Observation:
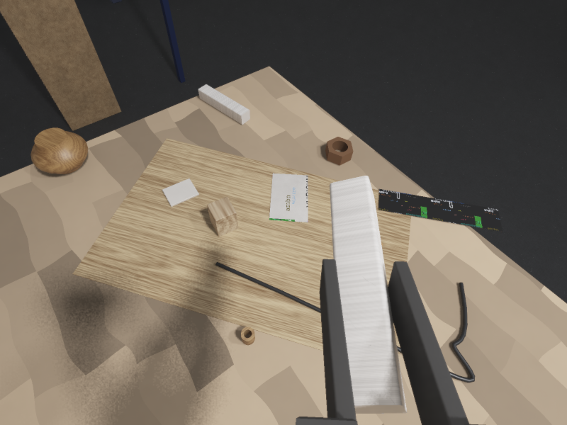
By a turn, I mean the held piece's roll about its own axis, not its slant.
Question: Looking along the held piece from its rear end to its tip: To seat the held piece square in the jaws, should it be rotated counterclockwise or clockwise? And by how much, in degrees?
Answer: Clockwise, 20.8°

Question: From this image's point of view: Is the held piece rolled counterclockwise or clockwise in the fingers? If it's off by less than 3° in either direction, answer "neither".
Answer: Counterclockwise

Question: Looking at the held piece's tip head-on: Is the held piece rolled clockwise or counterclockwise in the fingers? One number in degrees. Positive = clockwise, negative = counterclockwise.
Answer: 20.8

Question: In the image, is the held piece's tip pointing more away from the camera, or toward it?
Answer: Away
